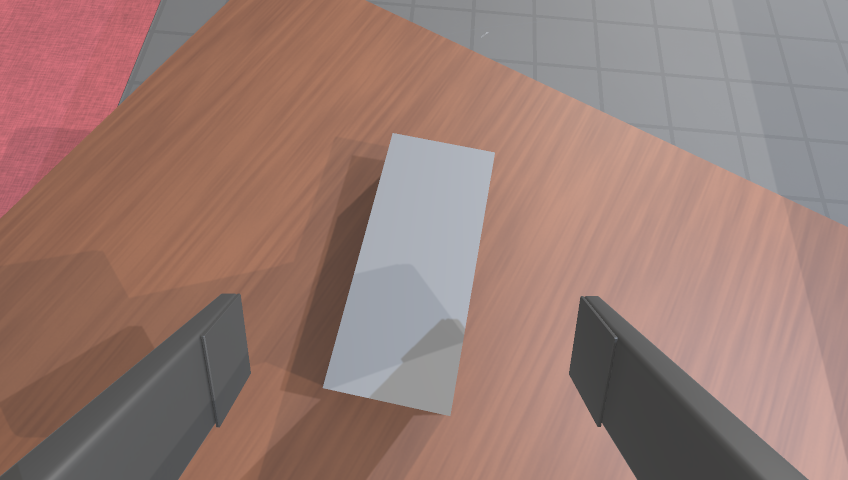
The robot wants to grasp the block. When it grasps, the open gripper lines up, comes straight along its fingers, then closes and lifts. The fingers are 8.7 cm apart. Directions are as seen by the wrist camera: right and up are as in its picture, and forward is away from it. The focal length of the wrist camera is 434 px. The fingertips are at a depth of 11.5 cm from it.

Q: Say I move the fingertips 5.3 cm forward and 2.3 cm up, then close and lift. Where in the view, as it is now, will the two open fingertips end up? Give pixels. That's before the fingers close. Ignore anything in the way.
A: (301, 245) and (526, 247)

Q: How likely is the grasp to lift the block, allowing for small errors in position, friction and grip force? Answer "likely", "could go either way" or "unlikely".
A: likely
